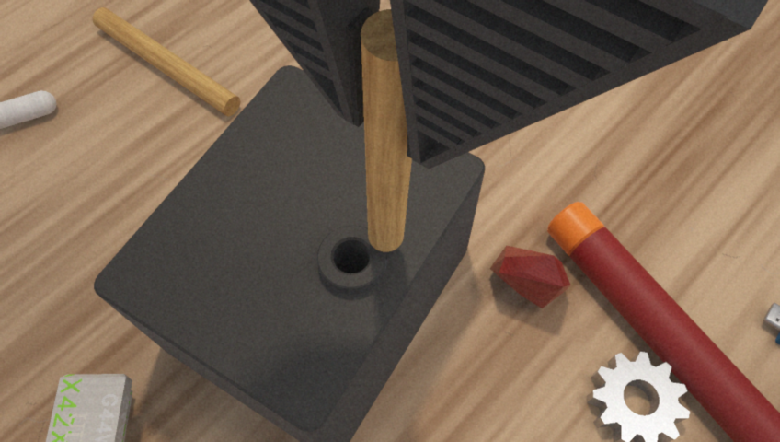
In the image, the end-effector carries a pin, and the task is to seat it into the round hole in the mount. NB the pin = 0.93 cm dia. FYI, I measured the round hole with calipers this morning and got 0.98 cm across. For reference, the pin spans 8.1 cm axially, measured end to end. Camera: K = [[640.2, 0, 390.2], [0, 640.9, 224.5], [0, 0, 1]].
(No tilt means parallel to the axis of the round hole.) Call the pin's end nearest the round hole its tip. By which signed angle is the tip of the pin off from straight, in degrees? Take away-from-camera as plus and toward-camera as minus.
+4.8°
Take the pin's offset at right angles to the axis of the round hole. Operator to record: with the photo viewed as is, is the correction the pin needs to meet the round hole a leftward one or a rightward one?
Leftward
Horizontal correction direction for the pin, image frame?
left
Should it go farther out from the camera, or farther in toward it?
Farther in toward the camera, 2.9 mm.
